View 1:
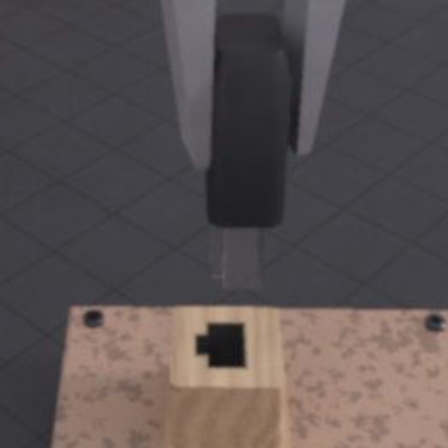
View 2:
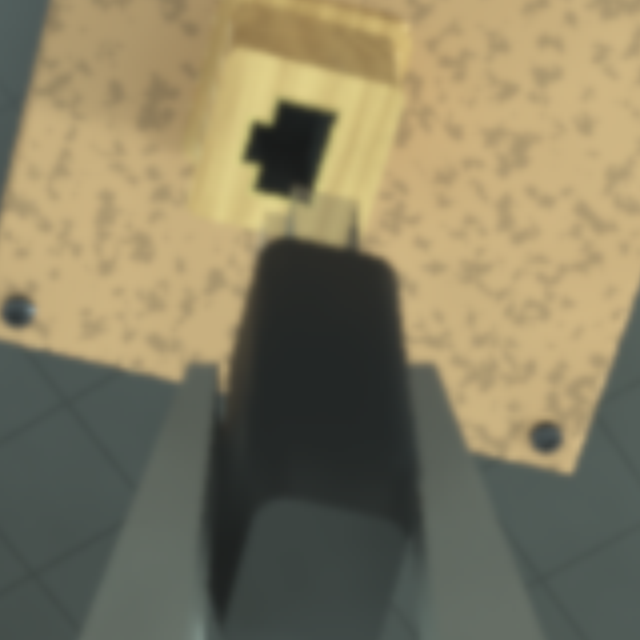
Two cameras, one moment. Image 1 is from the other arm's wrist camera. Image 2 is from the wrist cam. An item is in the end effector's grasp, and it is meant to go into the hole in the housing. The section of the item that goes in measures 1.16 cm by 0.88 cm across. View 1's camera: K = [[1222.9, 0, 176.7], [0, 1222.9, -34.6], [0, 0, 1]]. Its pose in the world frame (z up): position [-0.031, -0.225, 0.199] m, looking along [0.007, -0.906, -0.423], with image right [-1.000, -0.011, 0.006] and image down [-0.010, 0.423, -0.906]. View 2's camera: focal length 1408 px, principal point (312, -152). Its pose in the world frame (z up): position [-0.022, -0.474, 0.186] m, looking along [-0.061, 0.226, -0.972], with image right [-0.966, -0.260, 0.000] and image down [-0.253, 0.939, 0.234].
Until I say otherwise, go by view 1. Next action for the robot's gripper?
Move the item 2.3 mm left. Then slide it straight in.
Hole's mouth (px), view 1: (226, 345)
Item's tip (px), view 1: (241, 269)
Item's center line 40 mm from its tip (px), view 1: (247, 78)
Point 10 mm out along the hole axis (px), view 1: (227, 303)
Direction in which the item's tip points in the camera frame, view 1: [-0.01, 0.91, 0.42]
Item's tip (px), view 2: (312, 242)
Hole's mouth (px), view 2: (294, 152)
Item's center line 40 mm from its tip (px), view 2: (313, 507)
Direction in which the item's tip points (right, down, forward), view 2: [0.00, -0.23, 0.97]
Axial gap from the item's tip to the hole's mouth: 18.4 mm
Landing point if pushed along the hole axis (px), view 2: (312, 161)
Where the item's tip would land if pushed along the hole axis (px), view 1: (238, 347)
